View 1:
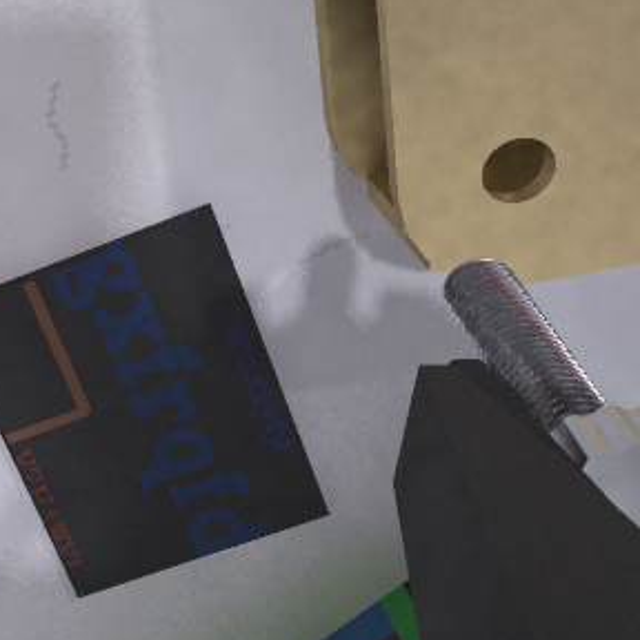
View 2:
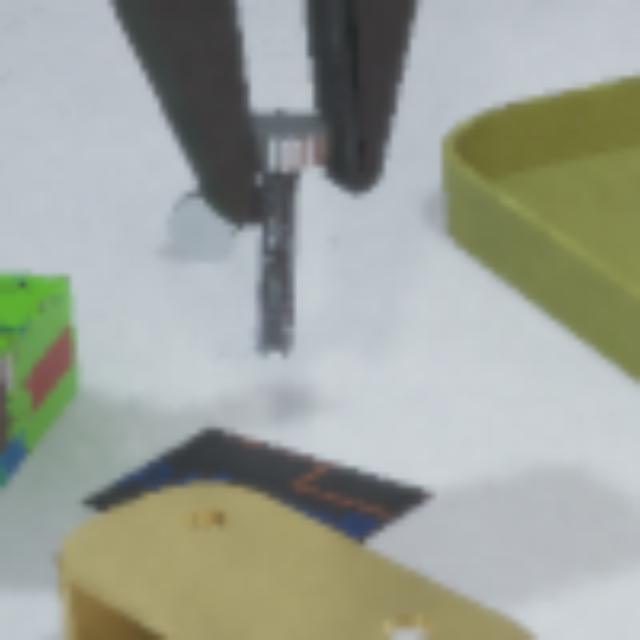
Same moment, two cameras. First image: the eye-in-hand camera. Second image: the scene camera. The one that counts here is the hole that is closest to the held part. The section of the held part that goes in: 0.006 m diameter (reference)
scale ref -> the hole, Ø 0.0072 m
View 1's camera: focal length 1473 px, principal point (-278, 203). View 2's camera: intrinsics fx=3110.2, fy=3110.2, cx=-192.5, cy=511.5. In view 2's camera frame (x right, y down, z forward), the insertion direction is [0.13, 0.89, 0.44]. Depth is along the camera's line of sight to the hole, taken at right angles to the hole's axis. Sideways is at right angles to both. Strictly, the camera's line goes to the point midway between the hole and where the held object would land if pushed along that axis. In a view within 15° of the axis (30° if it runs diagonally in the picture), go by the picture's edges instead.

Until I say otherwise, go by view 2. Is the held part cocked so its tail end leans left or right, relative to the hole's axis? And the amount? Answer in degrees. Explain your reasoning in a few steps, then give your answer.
Tip at (272, 352)
30 mm back along its center line: (280, 163)
If it were straight, that would be at (260, 166)
The difference has a component of 20.4 px right
At about 6.89 px/mm, that's 20.4 / 6.89 = 3.0 mm
Its tail end leans asin(3.0 / 30) = 6° that way, so its tip points left
Answer: Right, 6°

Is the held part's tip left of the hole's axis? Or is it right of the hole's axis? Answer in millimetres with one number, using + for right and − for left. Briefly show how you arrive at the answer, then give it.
Tip at (272, 352), hole at (203, 520)
Gap along the axis ≈ 24.5 mm
Pushed straight in, it lands at (282, 496)
Its miss has a component of 80.1 px right
Scale that way ≈ 6.55 px/mm
Offset = 80.1 / 6.55 = 12.2 mm
Answer: +12.2

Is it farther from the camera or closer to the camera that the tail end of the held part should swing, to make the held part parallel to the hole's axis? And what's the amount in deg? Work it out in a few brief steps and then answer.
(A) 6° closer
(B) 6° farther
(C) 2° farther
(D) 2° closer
If it were straight, the held part would be seen about 66° from end-on
It's seen about 68° from end-on
Its tail end leans 68 - 66 = 2° farther from the camera, so its tip points closer to the camera
Answer: D

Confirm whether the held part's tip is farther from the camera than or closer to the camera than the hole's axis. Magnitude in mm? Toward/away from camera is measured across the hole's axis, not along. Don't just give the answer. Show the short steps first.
View 2: tip at (272, 352), hole at (203, 520)
View 1: tip at (478, 286), hole at (518, 170)
Let g be the gap along the axis, d the offset away from view 2's camera, and s the offset to the right in view 2
s ≈ 12.2 mm
In view 2 it looks 24.5 mm out along the axis: 0.89 g + 0.46 d - 0.01 s = 24.5
In view 1 it looks 9.1 mm across the axis (down is positive): 0.96 d + 0.27 s = 9.1
Solving: g = 24.5 mm, d = 6.0 mm
Answer: Farther, 6.0 mm
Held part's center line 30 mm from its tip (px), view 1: (609, 485)
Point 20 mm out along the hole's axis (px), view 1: (616, 258)
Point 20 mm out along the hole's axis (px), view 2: (194, 402)
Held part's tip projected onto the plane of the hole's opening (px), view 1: (379, 174)
